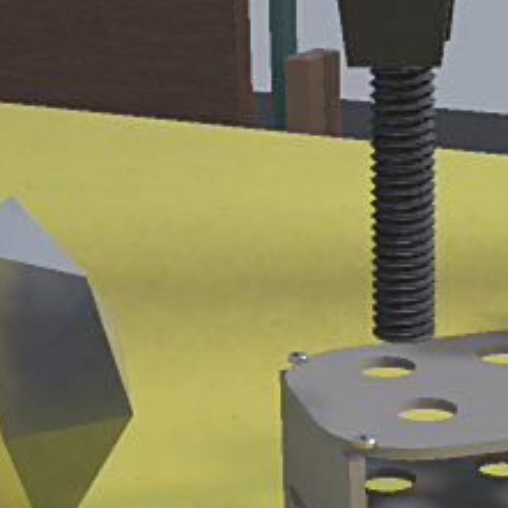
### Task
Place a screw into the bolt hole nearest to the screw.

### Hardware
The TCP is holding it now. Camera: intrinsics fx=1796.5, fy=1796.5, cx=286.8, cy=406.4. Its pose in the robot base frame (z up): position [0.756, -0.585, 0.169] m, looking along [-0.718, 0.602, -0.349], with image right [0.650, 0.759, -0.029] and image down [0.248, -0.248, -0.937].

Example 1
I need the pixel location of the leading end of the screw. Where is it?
(404, 334)

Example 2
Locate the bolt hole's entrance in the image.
(425, 408)

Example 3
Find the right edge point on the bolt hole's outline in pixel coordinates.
(457, 408)

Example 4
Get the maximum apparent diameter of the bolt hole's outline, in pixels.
64 px

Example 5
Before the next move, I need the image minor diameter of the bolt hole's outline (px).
22 px

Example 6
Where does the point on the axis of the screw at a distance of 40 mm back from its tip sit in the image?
(402, 119)

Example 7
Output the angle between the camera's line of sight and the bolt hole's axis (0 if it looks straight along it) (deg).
69 degrees

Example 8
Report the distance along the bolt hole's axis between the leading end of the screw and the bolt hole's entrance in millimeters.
17.6 mm

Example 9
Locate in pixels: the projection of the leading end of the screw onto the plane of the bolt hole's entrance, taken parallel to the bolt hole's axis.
(404, 423)

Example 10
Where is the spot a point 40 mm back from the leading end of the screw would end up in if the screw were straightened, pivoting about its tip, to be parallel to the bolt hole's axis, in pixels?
(402, 119)

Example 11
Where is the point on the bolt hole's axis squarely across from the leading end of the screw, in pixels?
(425, 321)

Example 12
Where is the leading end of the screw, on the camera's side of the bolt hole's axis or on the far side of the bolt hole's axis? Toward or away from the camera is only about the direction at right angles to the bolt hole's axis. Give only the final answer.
camera's side

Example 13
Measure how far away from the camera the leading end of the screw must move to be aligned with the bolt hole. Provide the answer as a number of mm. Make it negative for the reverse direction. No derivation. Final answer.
7.9

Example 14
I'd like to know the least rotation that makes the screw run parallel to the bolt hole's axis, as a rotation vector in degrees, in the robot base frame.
[0, 0, 0]

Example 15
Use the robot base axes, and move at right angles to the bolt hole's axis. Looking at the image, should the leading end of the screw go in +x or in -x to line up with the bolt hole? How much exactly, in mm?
-x, 2.9 mm

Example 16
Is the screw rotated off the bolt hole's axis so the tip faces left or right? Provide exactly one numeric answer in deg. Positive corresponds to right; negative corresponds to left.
0

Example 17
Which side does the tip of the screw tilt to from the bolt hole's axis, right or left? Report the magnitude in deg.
0 degrees

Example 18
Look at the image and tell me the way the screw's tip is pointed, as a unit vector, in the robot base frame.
[0.00, 0.00, -1.00]
